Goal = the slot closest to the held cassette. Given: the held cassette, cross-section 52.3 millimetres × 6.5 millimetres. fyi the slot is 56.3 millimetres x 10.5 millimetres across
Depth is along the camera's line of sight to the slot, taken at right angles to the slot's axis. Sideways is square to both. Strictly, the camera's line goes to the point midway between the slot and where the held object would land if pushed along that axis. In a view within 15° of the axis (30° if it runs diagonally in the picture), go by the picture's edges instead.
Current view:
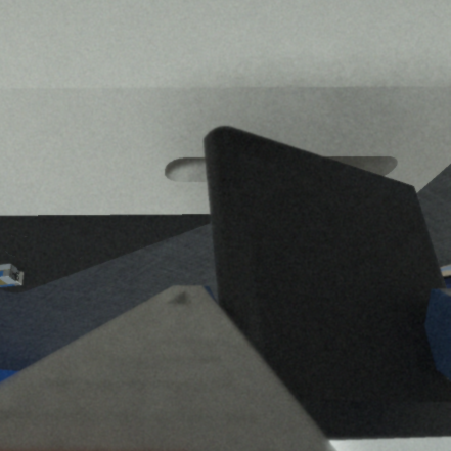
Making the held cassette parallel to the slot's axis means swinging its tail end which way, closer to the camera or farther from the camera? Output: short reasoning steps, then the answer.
If it were straight, the held cassette would be seen about 59° from end-on
It's seen about 61° from end-on
Its tail end leans 61 - 59 = 2° farther from the camera, so its leading end points closer to the camera
=> Closer
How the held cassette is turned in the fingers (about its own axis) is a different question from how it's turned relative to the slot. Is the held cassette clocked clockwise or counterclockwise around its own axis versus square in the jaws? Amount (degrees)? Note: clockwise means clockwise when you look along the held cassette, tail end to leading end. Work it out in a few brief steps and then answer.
Across its leading end, its midline runs from (306, 175) to (332, 158)
Square in the fingers, that would run from (312, 175) to (325, 157)
So it's rolled about 25° clockwise
=> Clockwise, 25°
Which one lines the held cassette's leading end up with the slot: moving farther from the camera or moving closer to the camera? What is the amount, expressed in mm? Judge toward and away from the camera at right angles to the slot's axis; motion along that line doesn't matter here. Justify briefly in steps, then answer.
Leading end at (318, 167), slot at (279, 169)
Gap along the axis ≈ 11.9 mm
Pushed straight in, it lands at (307, 119)
Its miss has a component of 41.5 px closer to the camera
Scale that way ≈ 2.51 px/mm
Offset = 41.5 / 2.51 = 16.5 mm
=> Farther, 16.5 mm
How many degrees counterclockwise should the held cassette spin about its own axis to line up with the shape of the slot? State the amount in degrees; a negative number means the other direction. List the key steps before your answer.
Across its leading end, its midline runs from (306, 175) to (332, 158)
Matched to the slot, that would run from (312, 175) to (325, 157)
So it's rolled about 25° clockwise
=> +25
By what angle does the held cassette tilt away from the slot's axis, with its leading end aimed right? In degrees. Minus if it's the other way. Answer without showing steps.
+1
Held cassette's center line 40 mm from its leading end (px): (366, 383)
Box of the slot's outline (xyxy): [165, 156, 397, 181]
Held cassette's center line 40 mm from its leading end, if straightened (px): (370, 381)
